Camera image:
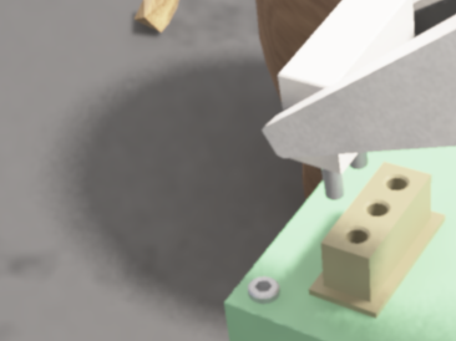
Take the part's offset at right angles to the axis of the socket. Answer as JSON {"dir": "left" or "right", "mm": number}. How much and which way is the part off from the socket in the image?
{"dir": "left", "mm": 2.9}

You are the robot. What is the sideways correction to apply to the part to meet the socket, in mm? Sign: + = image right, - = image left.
+2.9 mm

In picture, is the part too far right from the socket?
No

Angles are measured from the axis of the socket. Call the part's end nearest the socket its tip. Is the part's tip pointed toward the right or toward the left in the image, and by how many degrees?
Toward the right, 2°

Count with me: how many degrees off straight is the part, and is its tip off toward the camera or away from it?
4 degrees, away from the camera.

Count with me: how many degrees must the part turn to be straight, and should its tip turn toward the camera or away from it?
4 degrees, toward the camera.

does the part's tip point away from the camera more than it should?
yes

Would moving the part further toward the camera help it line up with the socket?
No

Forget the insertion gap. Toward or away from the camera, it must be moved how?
Away from the camera

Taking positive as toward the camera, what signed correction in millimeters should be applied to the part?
-9.3 mm

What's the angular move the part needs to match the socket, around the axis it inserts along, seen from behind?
2 degrees counterclockwise

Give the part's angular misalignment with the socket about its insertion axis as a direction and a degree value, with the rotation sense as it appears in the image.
clockwise 2 deg

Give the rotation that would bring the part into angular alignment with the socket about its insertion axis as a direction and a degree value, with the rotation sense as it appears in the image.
anticlockwise 2 deg
